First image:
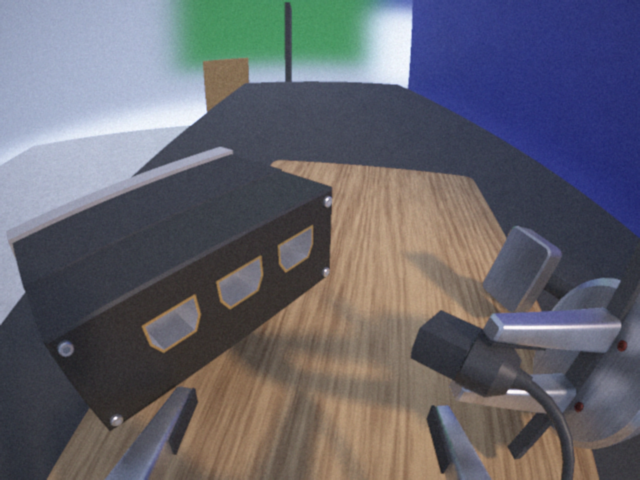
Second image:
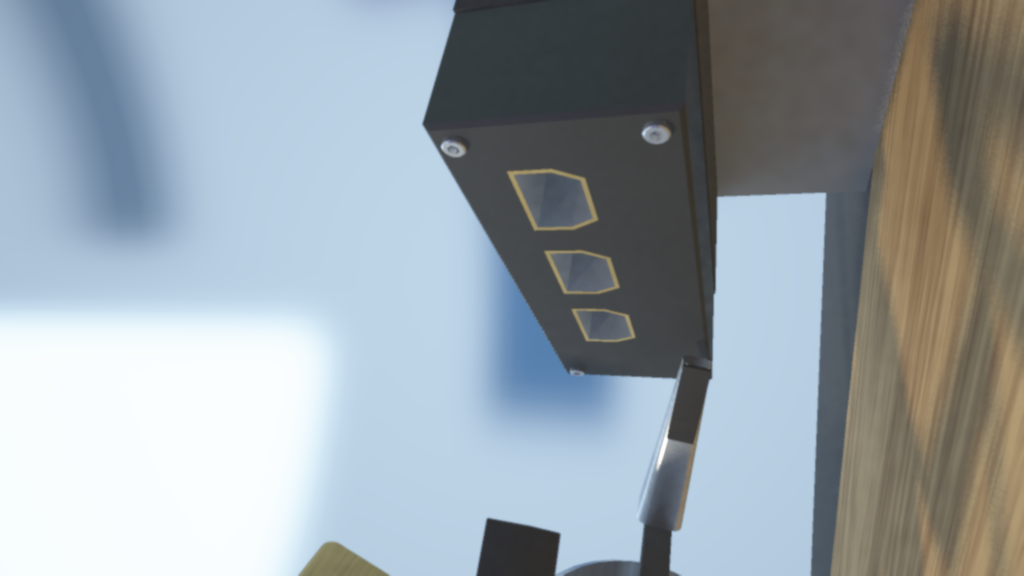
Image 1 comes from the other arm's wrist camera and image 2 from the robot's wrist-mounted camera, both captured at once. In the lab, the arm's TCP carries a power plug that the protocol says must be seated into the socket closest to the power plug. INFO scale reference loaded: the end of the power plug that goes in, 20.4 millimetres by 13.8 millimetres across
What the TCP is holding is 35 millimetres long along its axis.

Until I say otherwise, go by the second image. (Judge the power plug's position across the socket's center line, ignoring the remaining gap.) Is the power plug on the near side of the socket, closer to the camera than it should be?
No
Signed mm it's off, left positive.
-3.5 mm
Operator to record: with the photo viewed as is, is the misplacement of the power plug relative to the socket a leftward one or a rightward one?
Rightward
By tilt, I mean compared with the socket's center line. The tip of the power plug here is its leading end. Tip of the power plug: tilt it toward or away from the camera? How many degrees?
Away, 2°
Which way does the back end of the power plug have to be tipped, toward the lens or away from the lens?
Toward the lens
